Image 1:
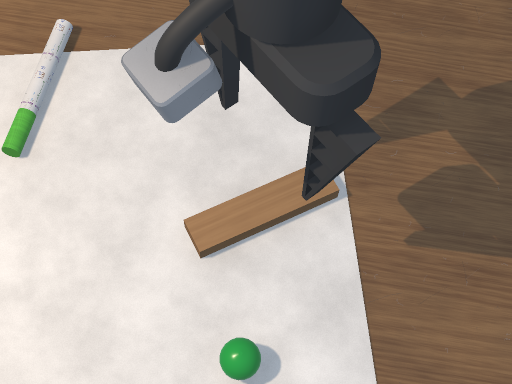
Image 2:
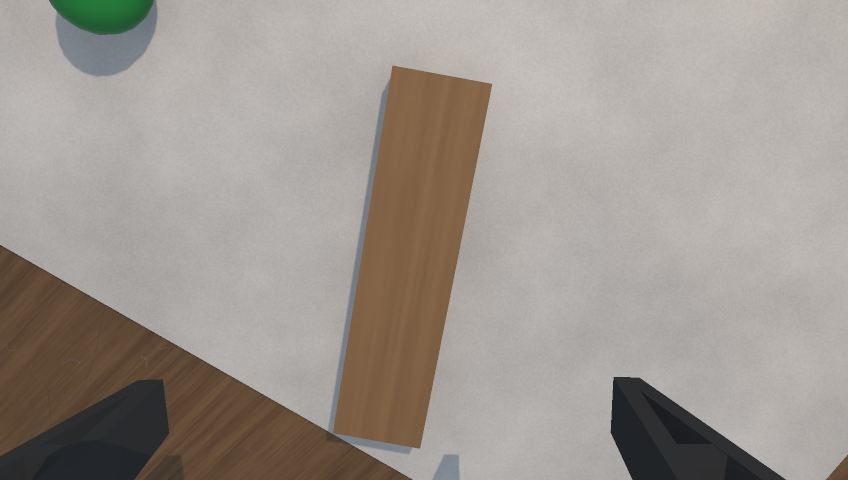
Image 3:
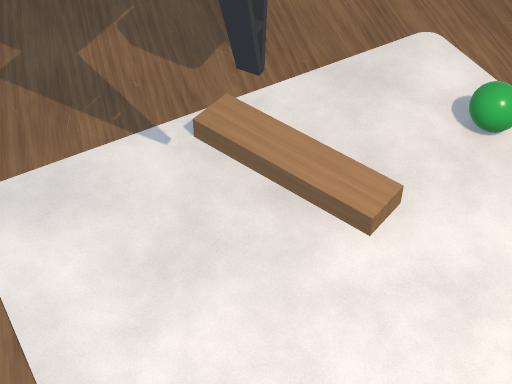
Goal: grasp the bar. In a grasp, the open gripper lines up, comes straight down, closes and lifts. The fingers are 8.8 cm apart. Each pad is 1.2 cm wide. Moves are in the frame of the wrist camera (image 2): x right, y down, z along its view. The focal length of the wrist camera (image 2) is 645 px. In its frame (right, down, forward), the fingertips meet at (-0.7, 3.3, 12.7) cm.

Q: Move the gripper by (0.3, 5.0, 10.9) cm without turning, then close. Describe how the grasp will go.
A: The fingers miss it, and close on air.

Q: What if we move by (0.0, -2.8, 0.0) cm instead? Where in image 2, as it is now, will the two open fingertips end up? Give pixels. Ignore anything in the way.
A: (166, 263) and (611, 259)

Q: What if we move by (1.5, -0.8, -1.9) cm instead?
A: (210, 390) and (739, 388)

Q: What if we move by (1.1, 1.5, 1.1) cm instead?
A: (238, 464) and (650, 464)

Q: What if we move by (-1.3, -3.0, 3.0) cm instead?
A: (162, 252) and (522, 248)

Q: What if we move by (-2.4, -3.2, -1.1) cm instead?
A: (6, 246) and (492, 240)

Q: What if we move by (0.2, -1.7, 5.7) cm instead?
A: (250, 295) and (558, 292)
